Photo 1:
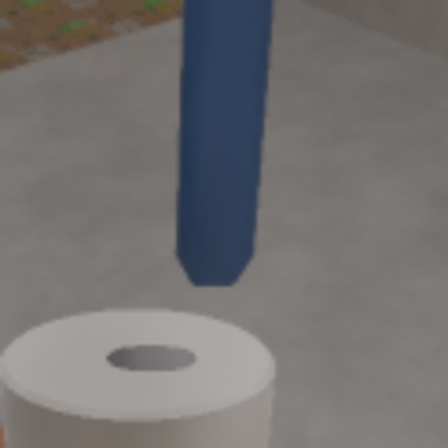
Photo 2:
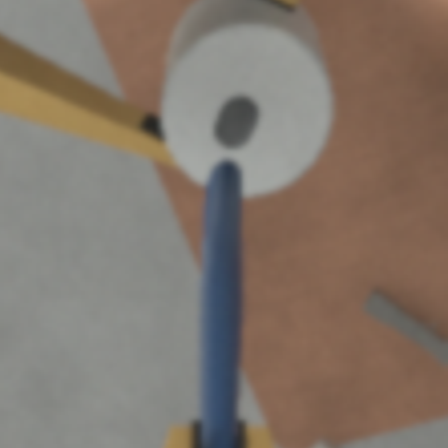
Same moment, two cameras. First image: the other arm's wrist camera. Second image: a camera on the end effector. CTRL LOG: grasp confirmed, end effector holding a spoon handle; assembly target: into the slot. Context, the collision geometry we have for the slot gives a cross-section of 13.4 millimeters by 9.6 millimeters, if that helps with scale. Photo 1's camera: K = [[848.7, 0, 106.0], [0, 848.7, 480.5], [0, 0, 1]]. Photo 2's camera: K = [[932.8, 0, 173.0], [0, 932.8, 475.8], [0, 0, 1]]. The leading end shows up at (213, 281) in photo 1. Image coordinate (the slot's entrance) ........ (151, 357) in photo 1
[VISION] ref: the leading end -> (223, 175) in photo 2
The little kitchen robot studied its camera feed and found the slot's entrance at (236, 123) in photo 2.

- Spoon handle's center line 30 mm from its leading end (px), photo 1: (225, 46)
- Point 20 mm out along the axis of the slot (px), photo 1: (153, 221)
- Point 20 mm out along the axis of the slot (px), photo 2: (237, 156)
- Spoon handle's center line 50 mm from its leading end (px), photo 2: (221, 279)
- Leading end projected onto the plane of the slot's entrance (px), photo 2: (223, 156)
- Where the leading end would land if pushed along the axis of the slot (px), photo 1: (209, 356)
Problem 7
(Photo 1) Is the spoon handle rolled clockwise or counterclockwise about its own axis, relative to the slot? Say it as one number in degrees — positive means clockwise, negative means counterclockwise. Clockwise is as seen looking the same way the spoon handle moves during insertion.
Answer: -4
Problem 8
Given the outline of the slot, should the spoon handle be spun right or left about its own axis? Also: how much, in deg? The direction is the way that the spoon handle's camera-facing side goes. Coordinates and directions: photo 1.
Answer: Left, 4 deg
